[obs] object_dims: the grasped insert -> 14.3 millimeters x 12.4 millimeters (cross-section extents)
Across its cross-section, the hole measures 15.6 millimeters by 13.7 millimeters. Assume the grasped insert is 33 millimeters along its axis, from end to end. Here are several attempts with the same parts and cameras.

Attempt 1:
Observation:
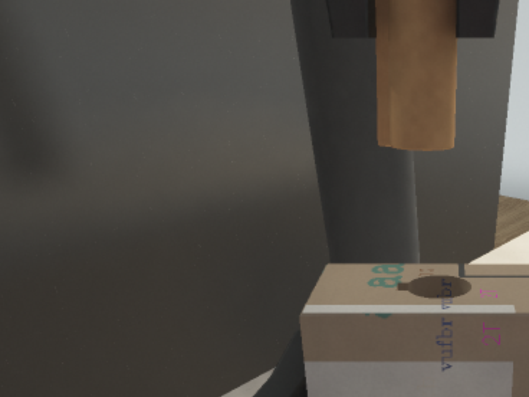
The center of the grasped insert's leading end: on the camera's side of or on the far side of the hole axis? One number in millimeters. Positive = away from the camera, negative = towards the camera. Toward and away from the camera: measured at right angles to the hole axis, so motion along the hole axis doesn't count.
0.3
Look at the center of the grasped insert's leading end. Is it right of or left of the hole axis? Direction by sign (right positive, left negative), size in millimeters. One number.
-3.2
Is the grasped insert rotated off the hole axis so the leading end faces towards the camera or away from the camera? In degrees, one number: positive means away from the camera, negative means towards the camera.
-1.9
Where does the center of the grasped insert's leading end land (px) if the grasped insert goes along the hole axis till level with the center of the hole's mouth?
(423, 286)

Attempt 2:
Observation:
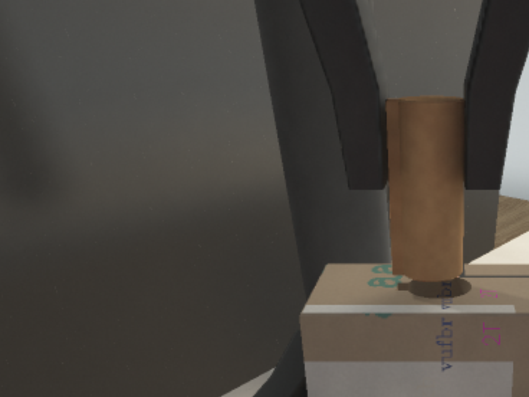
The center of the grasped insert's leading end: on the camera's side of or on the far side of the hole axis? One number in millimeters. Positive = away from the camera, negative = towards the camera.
-1.7
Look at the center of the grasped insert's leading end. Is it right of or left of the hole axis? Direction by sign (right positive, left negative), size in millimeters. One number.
-1.3
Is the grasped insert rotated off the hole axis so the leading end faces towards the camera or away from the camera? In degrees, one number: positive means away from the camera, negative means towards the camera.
0.0
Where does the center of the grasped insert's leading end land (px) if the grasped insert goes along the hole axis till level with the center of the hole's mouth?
(432, 289)

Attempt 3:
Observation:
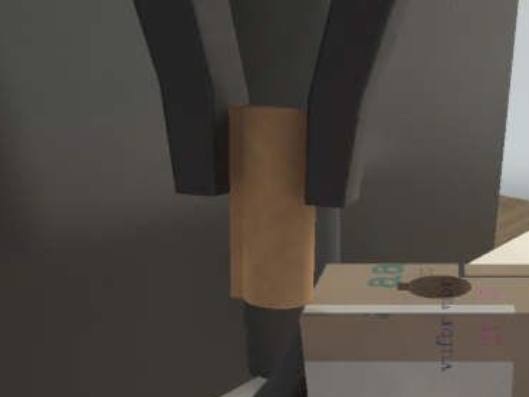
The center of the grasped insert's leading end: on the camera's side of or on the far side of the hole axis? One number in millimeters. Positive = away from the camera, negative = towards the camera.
-11.5
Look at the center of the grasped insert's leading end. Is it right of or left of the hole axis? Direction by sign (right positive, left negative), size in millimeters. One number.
-31.2
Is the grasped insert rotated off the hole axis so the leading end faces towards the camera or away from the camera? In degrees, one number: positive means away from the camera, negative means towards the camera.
-7.2
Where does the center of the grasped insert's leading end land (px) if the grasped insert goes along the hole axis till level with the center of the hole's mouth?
(280, 316)

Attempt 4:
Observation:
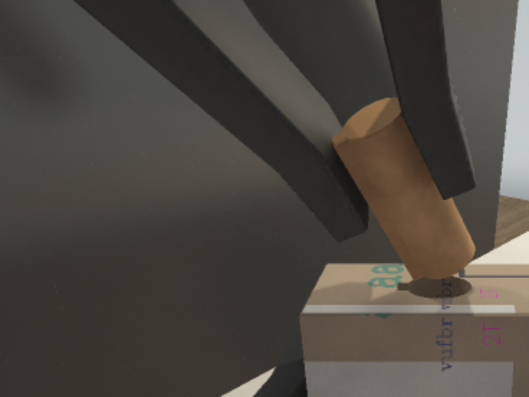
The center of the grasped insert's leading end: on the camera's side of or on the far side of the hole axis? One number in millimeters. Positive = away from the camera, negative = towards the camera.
0.1
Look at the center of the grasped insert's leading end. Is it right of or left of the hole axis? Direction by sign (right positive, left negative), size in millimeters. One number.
1.7
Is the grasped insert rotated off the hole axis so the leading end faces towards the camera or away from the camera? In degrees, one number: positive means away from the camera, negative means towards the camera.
20.6
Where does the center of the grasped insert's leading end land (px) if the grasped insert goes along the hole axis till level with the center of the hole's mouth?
(447, 286)

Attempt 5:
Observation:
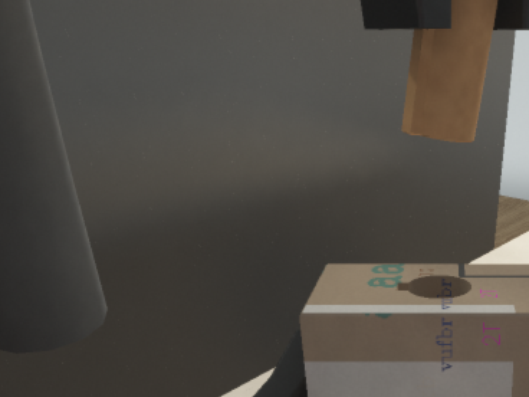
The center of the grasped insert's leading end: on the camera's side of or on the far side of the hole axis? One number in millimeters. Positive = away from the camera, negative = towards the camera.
2.5
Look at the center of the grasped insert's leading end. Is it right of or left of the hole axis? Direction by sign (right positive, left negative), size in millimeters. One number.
0.7
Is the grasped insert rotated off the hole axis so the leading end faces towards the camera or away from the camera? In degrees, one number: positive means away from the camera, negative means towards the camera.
-1.3
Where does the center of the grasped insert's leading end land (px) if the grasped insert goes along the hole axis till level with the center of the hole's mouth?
(442, 282)

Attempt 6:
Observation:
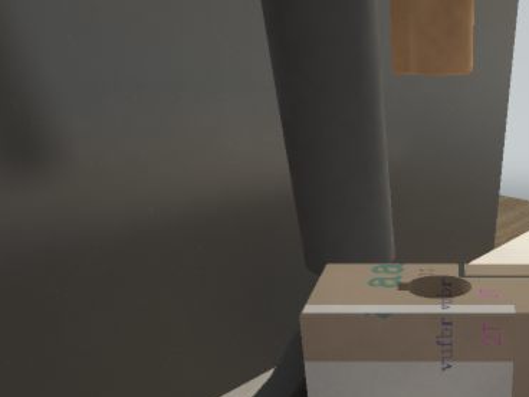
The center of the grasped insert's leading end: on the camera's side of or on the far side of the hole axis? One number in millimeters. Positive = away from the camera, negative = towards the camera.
0.0
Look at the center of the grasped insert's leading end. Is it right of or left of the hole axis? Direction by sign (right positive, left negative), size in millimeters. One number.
0.0
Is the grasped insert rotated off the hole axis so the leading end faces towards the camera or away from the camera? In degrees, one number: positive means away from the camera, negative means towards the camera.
0.0
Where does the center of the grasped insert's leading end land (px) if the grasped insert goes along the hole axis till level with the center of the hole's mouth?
(439, 286)

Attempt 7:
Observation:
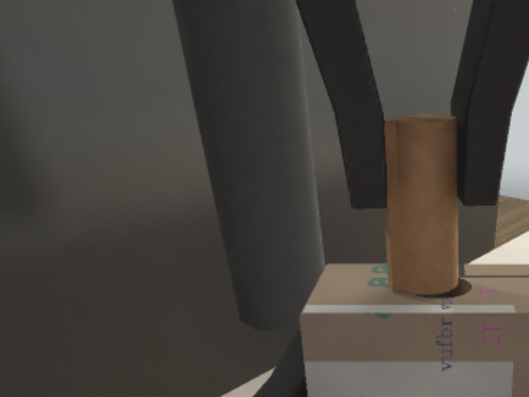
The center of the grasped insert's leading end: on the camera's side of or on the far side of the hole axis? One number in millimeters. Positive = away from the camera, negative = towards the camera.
0.4
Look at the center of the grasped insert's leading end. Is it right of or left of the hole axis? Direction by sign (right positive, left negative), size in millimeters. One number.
-2.3
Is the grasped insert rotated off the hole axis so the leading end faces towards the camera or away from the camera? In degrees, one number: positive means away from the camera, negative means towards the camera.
-0.1
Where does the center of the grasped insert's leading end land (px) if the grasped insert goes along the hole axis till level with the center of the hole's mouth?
(428, 285)

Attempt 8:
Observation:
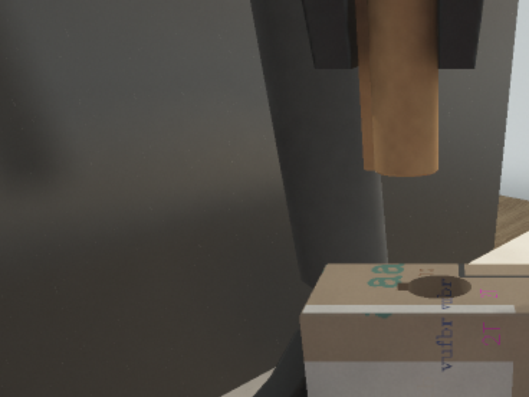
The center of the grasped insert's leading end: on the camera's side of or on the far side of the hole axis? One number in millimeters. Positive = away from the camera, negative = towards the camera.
1.1
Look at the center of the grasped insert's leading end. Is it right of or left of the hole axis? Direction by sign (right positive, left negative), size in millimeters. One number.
-6.2
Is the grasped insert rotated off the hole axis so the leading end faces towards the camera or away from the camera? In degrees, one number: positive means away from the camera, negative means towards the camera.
0.0
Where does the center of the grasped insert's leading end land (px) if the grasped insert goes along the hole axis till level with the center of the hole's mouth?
(409, 284)
